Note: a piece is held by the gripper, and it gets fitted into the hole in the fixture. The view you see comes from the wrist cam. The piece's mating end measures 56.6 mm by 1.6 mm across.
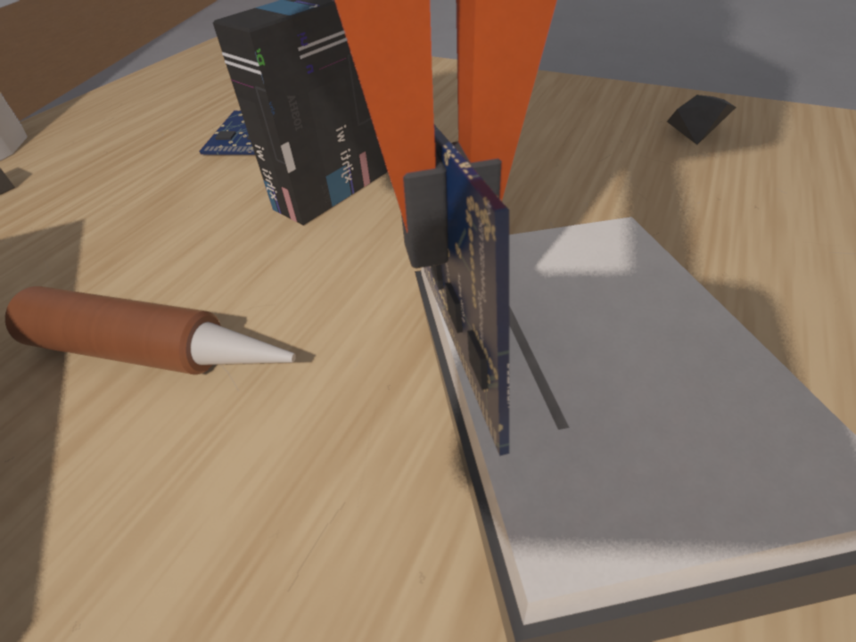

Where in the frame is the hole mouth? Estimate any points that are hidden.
(515, 327)

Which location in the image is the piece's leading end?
(456, 341)

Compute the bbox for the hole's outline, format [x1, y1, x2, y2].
[479, 259, 568, 428]

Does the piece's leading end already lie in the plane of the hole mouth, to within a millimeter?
no

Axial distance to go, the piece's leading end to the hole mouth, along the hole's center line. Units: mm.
8.4 mm

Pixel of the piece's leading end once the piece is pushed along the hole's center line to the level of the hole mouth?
(457, 370)

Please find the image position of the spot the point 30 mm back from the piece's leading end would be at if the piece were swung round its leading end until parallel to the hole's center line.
(453, 202)

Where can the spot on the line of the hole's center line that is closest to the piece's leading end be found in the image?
(517, 298)

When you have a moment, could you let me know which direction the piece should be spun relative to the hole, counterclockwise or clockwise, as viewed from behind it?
Clockwise

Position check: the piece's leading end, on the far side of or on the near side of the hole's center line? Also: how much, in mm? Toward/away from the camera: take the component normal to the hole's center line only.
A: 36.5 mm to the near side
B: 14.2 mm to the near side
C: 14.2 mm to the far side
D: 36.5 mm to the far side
B

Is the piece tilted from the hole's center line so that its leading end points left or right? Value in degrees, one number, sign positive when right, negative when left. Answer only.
3

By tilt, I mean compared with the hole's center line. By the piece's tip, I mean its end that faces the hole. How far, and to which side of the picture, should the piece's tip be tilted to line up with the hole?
3° to the left

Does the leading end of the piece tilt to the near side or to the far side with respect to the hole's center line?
near side

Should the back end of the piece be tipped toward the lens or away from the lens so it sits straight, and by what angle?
Toward the lens, 4°

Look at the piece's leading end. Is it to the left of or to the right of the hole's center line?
left

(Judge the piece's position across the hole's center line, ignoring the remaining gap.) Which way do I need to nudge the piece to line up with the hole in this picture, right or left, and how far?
Right, 12.2 mm
